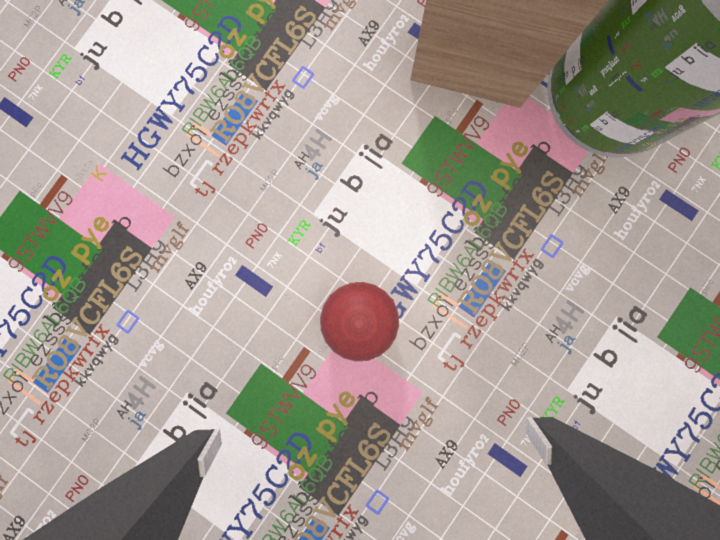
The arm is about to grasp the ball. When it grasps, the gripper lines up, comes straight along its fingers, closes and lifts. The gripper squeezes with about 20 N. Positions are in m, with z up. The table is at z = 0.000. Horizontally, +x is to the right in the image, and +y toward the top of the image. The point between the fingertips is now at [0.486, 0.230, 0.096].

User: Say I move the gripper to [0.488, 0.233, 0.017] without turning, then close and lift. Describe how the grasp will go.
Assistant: The fingers miss it, and close on air.
